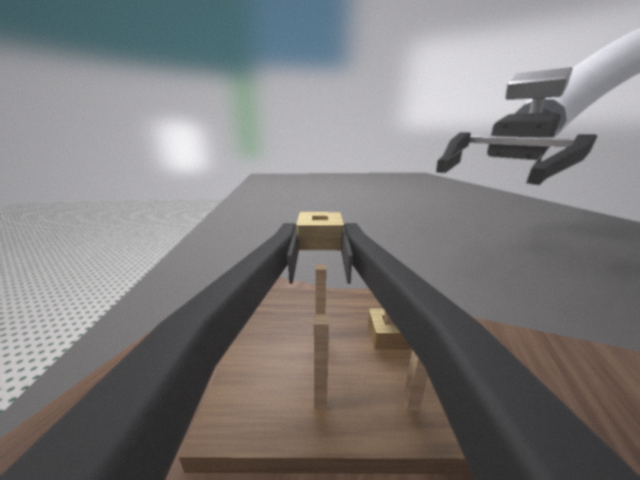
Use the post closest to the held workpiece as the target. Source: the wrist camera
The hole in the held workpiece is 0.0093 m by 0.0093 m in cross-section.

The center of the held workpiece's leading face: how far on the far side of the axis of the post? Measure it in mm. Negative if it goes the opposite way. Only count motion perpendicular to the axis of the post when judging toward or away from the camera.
-4
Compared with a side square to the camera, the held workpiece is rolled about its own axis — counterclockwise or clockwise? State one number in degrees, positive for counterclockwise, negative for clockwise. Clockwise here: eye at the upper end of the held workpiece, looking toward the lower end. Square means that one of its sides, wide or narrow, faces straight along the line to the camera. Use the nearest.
0
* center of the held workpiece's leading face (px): (319, 242)
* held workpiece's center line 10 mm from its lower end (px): (320, 225)
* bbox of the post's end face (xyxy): [315, 264, 326, 269]
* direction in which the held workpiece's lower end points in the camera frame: [-0.01, 0.93, 0.38]
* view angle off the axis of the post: 61 deg
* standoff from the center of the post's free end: 19 mm
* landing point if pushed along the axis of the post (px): (319, 269)
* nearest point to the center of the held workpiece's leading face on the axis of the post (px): (321, 239)
